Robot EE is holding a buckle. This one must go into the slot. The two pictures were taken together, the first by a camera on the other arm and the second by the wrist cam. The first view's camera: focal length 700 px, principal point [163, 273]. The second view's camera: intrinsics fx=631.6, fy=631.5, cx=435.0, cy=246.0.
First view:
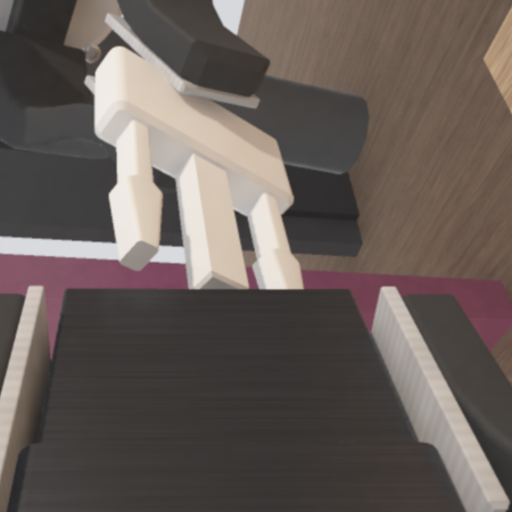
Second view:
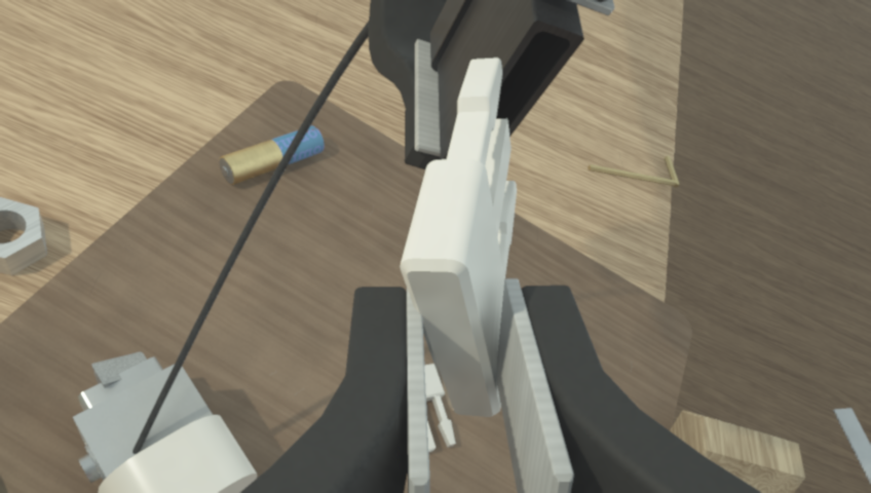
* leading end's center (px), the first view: [219, 292]
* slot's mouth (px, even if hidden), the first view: [207, 317]
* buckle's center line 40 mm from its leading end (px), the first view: [193, 126]
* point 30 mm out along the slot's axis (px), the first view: [194, 212]
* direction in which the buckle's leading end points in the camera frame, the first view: [0.06, 0.72, -0.69]
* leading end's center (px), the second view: [495, 132]
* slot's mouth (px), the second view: [504, 108]
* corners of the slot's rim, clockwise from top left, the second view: [538, 29], [573, 41], [477, 170], [448, 162]
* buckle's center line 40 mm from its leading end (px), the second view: [462, 320]
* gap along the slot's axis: 4 mm
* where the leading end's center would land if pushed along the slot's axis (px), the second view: [493, 114]
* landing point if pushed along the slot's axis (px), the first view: [222, 311]
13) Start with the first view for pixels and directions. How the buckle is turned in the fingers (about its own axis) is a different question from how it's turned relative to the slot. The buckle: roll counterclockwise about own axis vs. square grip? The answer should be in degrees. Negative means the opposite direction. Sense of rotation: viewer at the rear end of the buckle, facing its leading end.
13
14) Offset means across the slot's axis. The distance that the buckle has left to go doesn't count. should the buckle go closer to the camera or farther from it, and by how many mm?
farther from the camera, 1 mm
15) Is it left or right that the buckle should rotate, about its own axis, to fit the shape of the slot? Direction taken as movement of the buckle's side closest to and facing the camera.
left
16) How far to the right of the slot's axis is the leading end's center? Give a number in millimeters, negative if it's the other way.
2
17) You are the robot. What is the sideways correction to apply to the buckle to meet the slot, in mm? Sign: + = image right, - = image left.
-2 mm
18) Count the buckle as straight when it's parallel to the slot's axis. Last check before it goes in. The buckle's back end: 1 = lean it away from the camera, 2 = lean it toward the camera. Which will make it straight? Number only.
1
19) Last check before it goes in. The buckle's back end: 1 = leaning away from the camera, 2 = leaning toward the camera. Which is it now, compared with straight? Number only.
2
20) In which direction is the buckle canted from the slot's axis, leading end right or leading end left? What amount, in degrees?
right, 1°
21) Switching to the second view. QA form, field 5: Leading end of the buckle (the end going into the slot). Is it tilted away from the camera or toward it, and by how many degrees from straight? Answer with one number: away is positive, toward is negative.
9°
